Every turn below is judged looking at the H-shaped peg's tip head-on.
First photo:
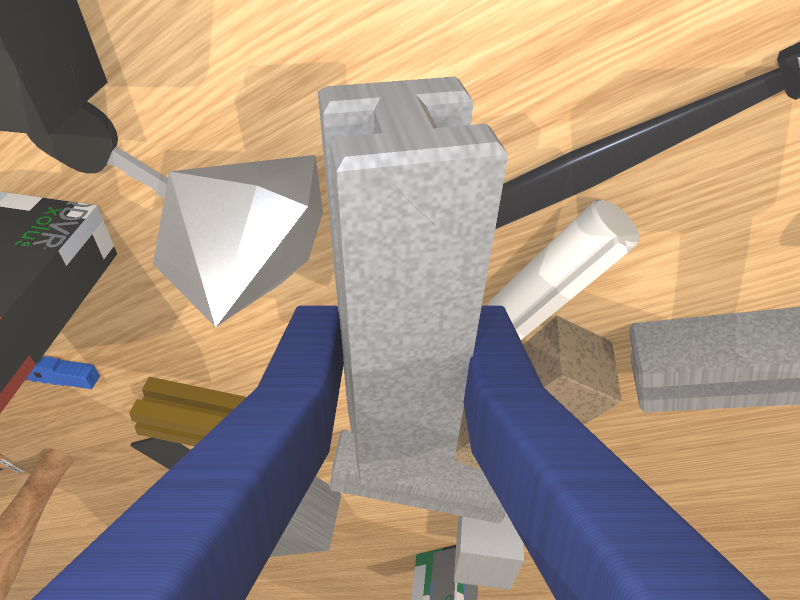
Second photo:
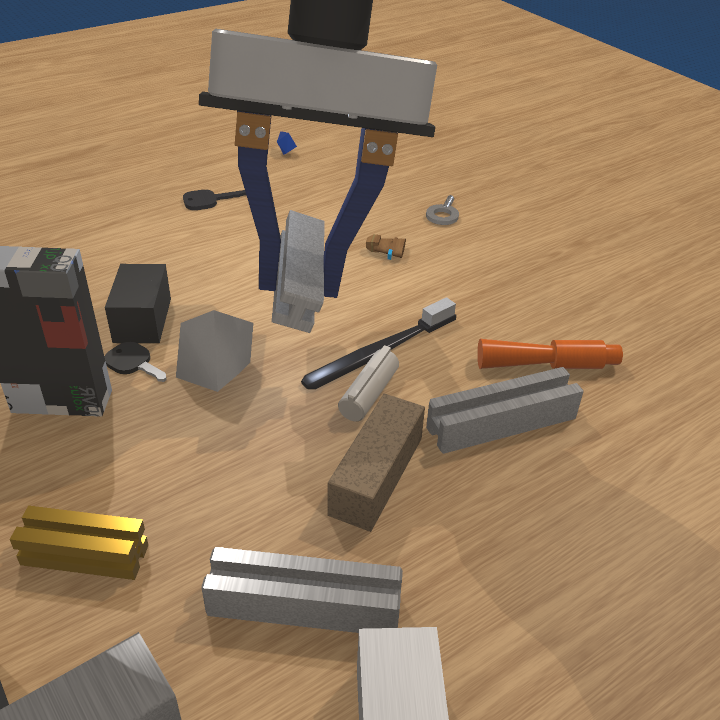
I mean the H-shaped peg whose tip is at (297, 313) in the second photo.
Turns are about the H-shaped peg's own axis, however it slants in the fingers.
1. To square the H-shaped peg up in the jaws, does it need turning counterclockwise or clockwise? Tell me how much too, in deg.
counterclockwise, 12 degrees
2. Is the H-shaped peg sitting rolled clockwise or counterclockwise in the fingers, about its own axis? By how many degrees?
clockwise, 12 degrees
